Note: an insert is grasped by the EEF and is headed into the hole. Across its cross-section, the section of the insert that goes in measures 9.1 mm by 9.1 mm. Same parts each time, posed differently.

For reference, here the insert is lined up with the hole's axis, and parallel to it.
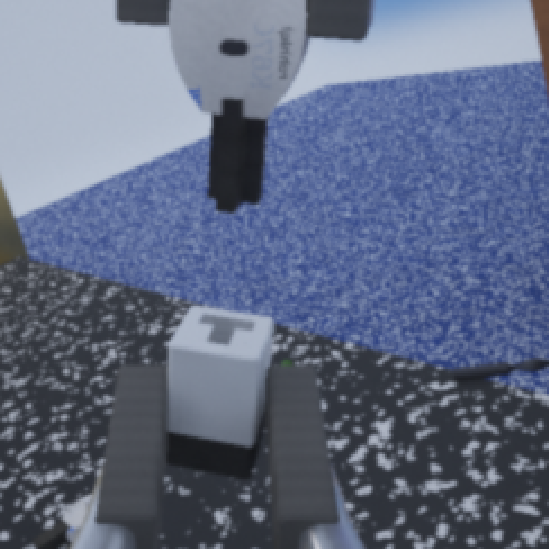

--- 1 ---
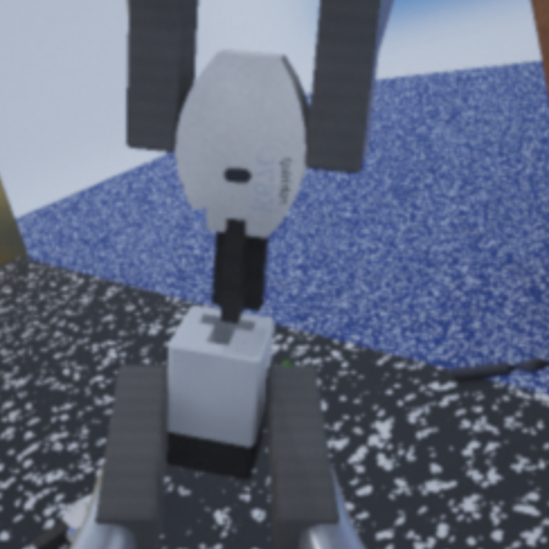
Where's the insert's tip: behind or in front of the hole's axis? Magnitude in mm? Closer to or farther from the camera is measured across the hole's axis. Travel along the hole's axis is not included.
Behind, 1.4 mm
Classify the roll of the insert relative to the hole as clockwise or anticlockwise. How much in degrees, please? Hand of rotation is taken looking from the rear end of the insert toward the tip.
0 deg
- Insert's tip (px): [234, 311]

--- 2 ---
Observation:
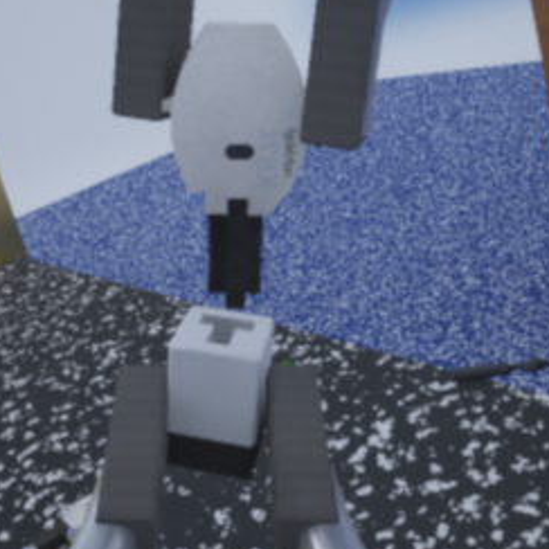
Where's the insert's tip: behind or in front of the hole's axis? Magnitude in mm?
In front, 3.4 mm
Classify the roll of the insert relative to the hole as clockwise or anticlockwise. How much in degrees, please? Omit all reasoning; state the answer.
Anticlockwise, 14 deg
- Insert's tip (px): [234, 297]

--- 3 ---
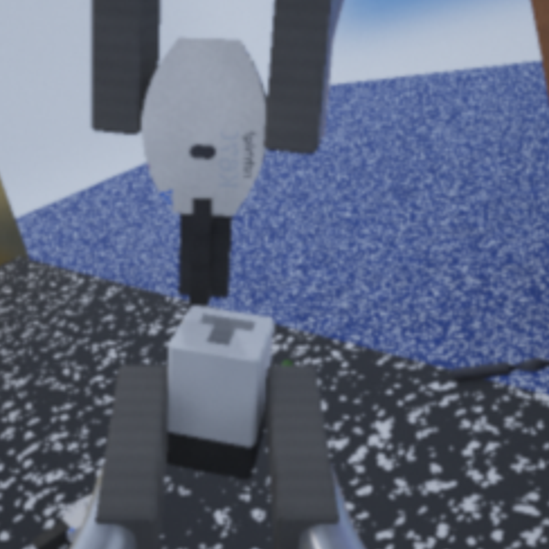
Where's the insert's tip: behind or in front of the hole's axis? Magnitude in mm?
Behind, 2.5 mm
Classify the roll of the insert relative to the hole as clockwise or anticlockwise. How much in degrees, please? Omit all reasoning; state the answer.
Anticlockwise, 6 deg
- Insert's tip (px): [201, 299]

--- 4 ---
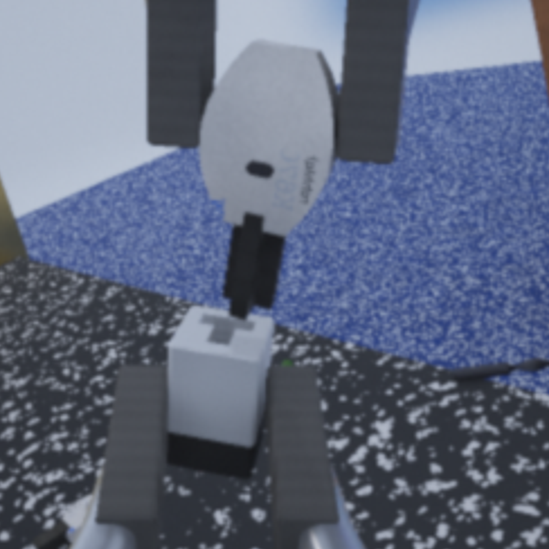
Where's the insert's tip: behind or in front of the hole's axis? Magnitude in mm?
In front, 0.7 mm
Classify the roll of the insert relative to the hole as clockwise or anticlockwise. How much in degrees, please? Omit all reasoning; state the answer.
Clockwise, 4 deg
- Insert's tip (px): [243, 307]

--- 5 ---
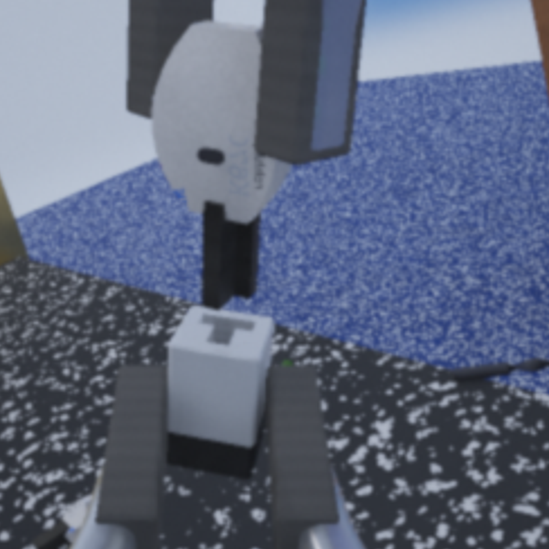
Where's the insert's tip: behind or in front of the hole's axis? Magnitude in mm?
In front, 3.5 mm
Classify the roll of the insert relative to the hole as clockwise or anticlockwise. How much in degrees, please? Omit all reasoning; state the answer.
Clockwise, 13 deg
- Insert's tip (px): [221, 297]

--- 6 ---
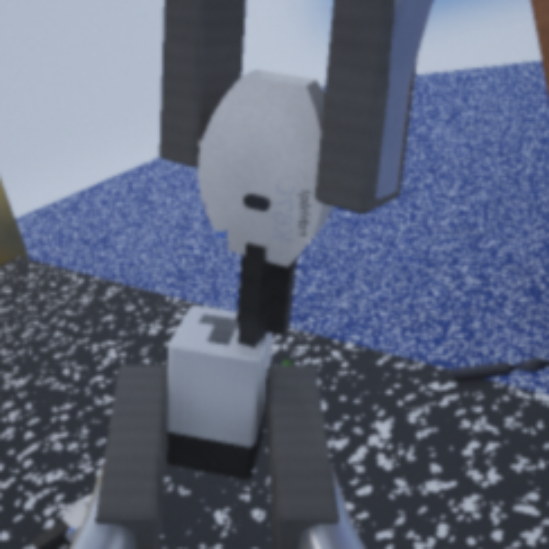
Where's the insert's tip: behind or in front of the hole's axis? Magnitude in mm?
In front, 1.2 mm
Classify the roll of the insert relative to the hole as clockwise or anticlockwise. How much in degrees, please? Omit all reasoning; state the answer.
Clockwise, 12 deg
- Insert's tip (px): [256, 333]

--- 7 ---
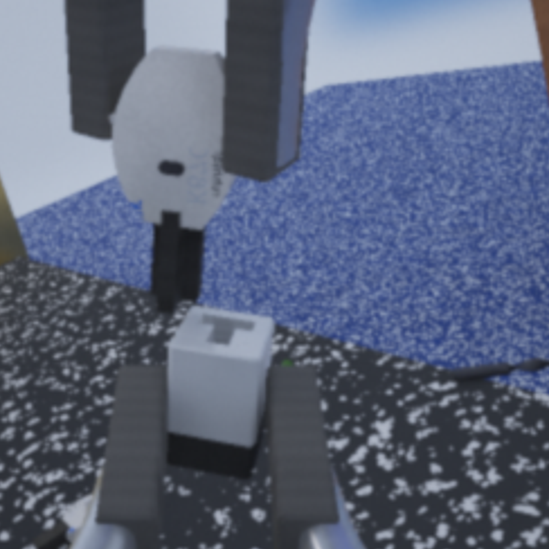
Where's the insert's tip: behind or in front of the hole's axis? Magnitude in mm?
Behind, 4.6 mm
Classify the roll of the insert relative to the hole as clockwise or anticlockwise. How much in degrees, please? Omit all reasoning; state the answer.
Anticlockwise, 1 deg
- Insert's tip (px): [171, 302]
